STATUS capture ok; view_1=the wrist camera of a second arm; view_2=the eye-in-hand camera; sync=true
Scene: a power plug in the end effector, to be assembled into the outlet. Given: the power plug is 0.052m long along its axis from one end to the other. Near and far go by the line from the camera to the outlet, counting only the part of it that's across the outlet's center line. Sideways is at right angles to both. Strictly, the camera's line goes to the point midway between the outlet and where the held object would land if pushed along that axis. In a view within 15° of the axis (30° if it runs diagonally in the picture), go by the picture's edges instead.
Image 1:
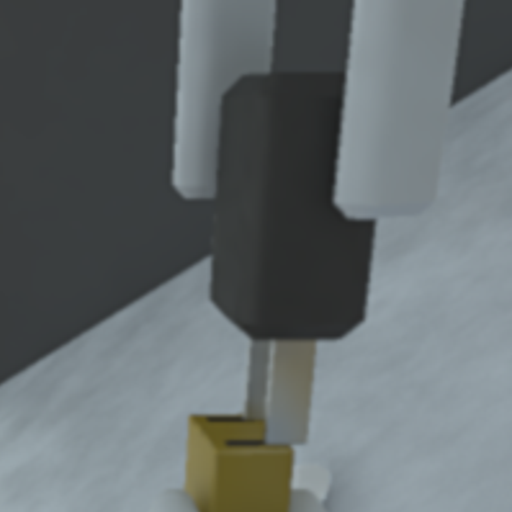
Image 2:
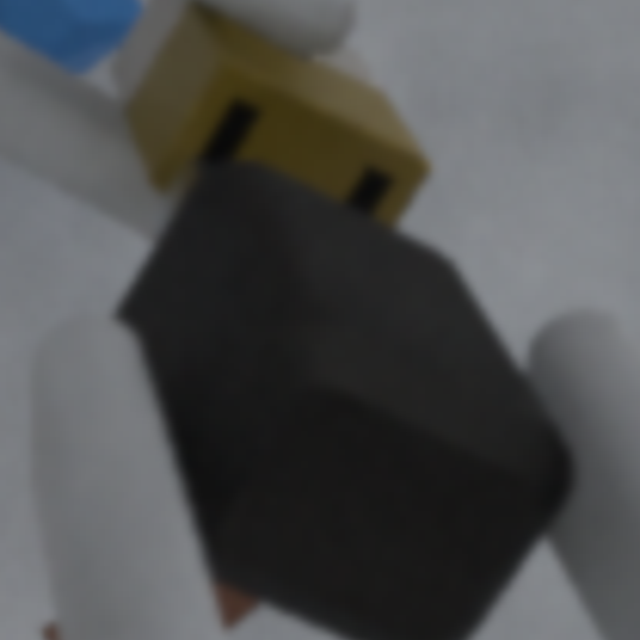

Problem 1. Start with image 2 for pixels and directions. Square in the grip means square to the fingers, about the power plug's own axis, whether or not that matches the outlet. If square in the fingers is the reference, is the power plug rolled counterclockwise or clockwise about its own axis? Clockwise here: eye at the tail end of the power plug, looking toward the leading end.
Clockwise
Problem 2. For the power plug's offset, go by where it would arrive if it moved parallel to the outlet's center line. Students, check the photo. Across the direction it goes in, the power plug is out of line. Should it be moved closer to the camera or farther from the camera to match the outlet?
Closer
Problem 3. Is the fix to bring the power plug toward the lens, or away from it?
Toward the lens, 2 mm.
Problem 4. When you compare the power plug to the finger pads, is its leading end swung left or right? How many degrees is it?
0 deg
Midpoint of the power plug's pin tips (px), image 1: (273, 431)
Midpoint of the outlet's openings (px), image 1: (239, 430)
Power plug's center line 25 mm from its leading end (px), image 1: (287, 269)
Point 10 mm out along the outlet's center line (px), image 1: (244, 368)
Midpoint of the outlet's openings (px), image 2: (291, 176)
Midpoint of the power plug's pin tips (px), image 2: (245, 222)
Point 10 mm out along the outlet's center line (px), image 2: (314, 222)
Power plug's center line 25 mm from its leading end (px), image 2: (300, 347)
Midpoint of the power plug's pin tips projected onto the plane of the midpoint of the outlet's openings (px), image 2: (245, 221)
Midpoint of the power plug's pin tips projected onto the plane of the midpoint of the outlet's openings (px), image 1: (273, 433)
